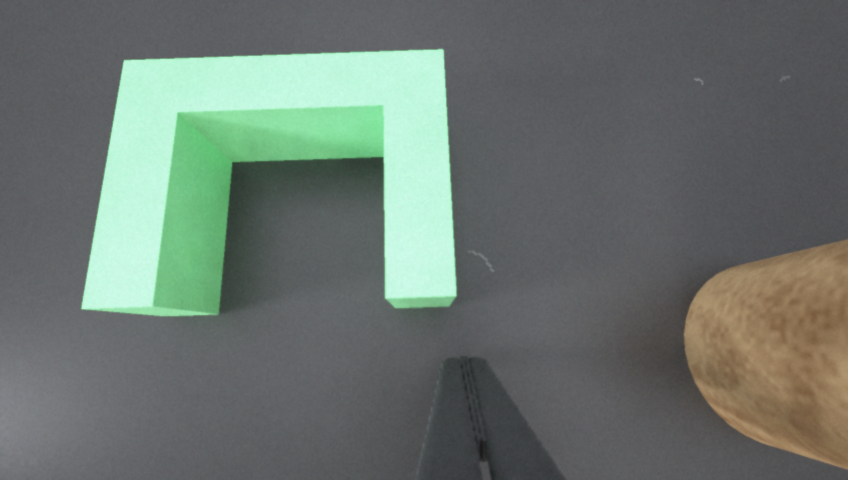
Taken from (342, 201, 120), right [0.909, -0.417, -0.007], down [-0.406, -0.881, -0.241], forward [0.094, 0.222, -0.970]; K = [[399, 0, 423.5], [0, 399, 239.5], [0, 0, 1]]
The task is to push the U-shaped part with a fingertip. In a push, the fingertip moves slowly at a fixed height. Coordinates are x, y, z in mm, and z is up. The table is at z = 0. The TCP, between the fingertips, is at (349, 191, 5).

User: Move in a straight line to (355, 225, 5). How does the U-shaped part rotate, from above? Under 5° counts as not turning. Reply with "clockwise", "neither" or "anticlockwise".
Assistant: anticlockwise

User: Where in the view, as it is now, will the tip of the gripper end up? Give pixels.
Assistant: (431, 243)

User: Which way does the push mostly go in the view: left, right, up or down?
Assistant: up
